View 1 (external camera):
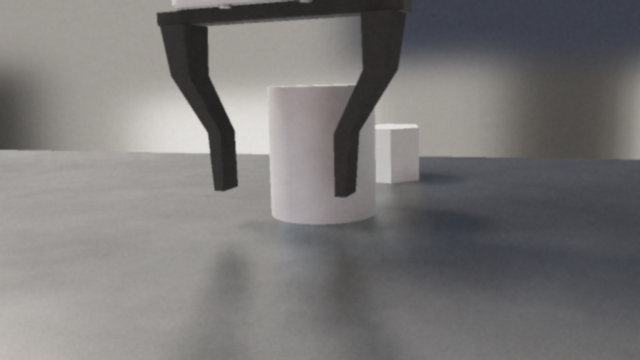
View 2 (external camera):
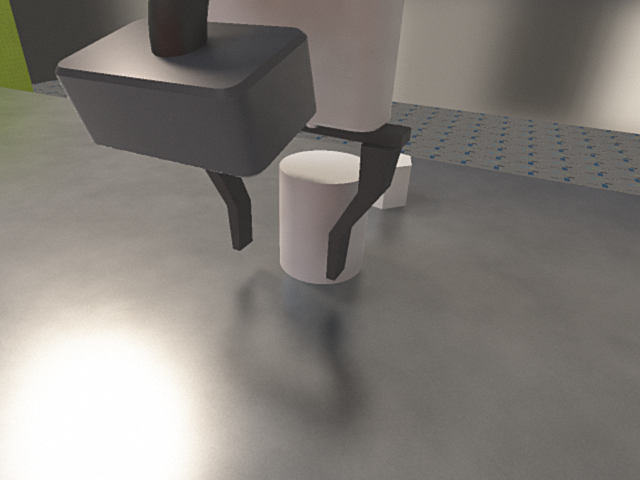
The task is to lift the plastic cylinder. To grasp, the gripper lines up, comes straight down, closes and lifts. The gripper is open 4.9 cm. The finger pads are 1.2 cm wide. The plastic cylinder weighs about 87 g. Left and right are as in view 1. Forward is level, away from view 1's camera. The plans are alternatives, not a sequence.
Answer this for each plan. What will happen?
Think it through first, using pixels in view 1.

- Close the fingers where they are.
Open fingertips: [231, 188] and [339, 194]
Their height above the table: 1.4 cm
Way in: clear.
The fingers overlap it by 4.2 cm from their tips.
They only catch its edge, so the first finger pushes it aside.
Answer: A finger catches its edge, and pushes it aside.

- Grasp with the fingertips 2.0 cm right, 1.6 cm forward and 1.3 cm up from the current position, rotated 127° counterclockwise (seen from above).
Open fingertips: [316, 149] and [348, 161]
Their height above the table: 2.7 cm
Way in: a finger hits the plastic cylinder at [327, 86].
Answer: A finger hits the plastic cylinder on the way in.
